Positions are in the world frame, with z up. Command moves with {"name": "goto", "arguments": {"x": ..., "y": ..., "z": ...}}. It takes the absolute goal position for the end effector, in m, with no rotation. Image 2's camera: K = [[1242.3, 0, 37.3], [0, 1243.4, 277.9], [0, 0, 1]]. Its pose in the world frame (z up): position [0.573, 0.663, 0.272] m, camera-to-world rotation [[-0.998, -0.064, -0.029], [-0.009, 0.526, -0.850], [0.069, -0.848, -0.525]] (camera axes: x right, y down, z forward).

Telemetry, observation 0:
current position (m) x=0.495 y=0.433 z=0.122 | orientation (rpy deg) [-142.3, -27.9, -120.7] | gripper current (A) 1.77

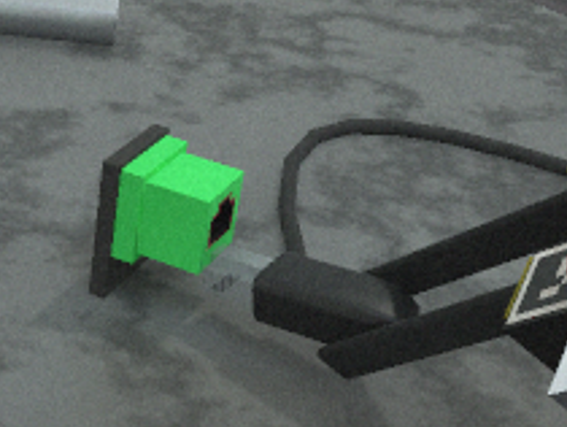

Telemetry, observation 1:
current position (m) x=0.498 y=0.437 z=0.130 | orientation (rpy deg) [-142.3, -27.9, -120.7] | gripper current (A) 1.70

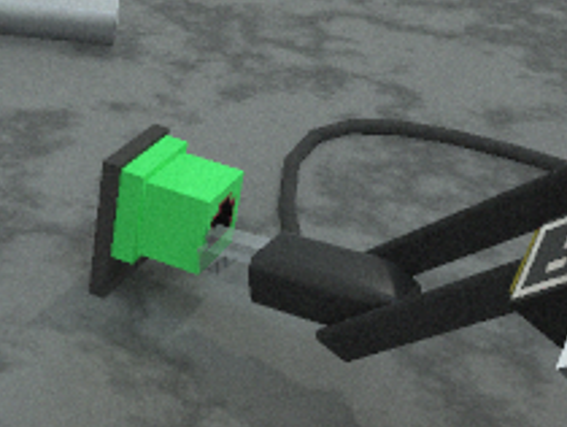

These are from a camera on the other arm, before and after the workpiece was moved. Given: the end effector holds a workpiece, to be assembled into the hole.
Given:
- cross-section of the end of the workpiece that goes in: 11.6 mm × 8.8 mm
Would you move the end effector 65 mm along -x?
{"name": "goto", "arguments": {"x": 0.433, "y": 0.437, "z": 0.130}}
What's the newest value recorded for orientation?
[-142.3, -27.9, -120.7]
